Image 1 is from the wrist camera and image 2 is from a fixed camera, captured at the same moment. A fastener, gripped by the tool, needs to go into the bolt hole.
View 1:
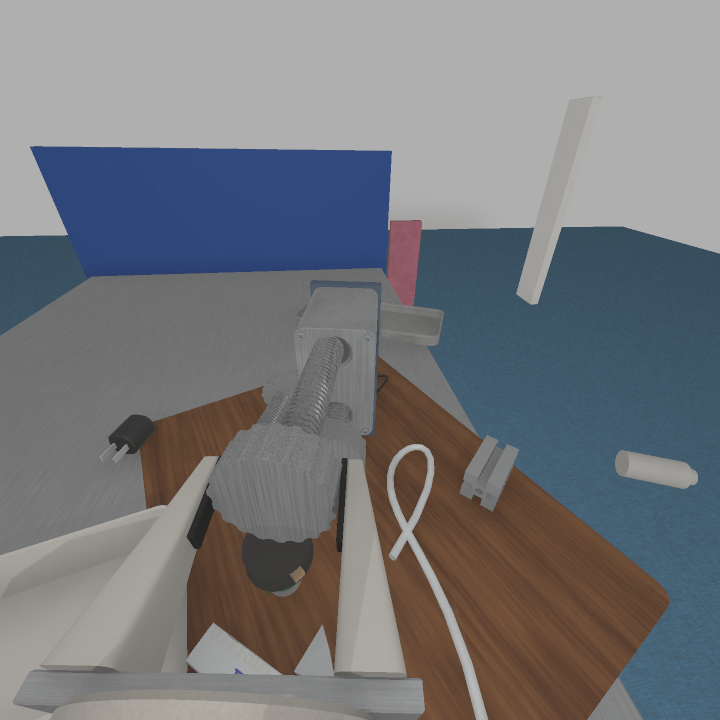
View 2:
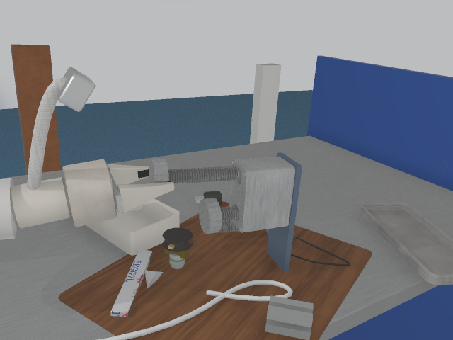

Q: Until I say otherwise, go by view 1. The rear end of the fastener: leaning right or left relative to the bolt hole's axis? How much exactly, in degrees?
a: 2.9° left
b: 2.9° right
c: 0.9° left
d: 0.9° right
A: a
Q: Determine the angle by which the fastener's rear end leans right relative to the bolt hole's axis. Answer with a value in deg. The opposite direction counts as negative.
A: -2.9
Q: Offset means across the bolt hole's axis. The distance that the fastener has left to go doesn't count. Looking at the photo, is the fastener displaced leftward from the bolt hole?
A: Yes
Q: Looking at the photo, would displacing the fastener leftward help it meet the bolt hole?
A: No
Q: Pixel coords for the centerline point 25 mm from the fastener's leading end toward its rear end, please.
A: [321, 369]
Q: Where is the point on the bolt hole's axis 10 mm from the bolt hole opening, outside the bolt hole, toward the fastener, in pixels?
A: [331, 361]
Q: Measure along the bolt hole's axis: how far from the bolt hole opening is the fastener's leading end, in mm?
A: 1.6 mm
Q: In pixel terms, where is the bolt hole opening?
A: [333, 352]
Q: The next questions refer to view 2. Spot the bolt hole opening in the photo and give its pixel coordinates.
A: [238, 176]
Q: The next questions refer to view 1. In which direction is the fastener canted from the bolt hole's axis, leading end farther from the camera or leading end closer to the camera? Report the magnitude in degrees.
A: 0.2° farther
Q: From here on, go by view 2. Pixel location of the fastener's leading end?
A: [236, 173]
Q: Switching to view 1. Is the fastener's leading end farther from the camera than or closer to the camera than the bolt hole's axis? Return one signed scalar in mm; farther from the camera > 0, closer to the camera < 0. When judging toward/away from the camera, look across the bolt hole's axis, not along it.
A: -3.8
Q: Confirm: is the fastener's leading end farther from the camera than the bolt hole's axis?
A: No
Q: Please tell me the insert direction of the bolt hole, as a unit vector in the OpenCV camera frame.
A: [0.06, -0.54, 0.84]
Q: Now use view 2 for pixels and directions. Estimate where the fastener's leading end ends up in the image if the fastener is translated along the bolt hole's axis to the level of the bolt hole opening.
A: [237, 172]
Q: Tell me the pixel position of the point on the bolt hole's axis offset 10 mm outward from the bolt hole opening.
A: [231, 177]
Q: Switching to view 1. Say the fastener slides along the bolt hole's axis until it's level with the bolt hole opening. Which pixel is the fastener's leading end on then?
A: [329, 346]
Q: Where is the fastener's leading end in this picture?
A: [329, 347]
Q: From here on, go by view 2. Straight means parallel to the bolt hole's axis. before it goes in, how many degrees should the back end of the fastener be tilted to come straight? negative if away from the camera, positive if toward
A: +2.2°
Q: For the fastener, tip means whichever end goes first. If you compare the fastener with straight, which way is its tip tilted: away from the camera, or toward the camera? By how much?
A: Toward the camera, 2.2 degrees
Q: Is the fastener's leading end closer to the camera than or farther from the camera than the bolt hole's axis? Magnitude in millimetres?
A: 0.5 mm farther
